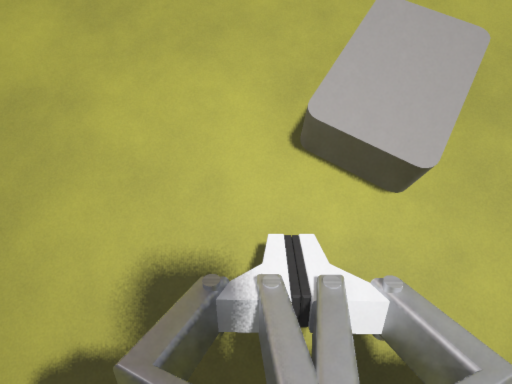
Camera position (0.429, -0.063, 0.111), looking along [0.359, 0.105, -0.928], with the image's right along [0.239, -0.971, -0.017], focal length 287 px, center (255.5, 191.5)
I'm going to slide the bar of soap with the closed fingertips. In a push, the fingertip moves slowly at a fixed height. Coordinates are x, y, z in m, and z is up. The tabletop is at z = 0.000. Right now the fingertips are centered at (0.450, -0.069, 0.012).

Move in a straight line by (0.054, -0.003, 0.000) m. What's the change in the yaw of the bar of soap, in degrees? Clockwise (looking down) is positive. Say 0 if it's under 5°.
9

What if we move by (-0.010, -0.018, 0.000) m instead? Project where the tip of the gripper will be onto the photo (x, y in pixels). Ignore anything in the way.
(338, 292)

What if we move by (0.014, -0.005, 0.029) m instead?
(328, 179)
